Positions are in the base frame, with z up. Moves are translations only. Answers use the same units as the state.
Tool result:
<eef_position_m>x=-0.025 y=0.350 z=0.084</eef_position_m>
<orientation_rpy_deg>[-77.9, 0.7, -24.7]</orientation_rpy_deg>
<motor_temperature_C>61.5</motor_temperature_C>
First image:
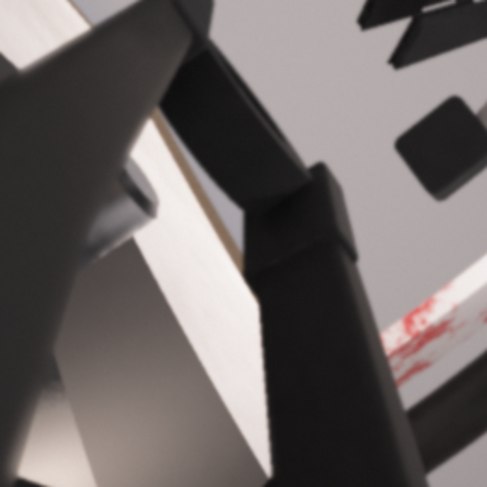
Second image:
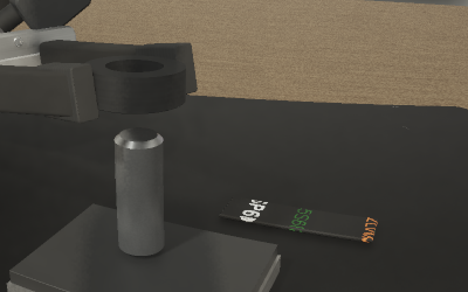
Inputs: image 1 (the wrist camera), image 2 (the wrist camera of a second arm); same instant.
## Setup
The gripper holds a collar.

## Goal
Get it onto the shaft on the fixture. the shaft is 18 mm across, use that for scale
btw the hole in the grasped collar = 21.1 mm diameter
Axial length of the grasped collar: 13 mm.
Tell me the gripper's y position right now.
0.350

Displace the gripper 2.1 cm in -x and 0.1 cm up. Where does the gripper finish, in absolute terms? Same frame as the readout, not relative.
x=-0.046 y=0.350 z=0.085
